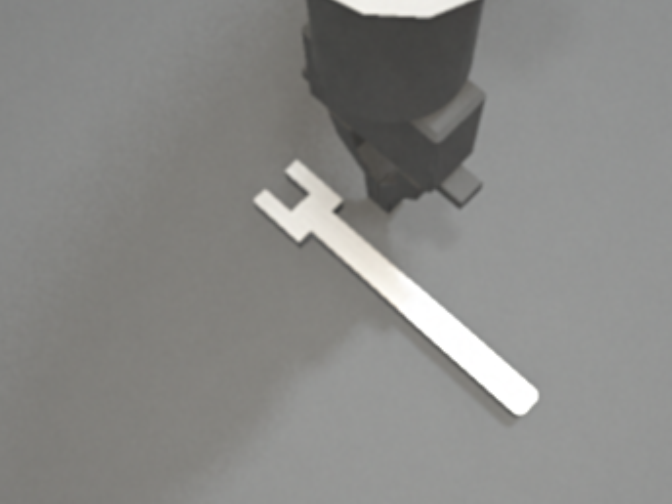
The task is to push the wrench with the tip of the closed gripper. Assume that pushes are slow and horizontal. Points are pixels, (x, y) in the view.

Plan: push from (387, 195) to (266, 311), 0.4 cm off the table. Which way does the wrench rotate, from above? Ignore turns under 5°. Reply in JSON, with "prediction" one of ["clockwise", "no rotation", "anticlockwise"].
{"prediction": "anticlockwise"}
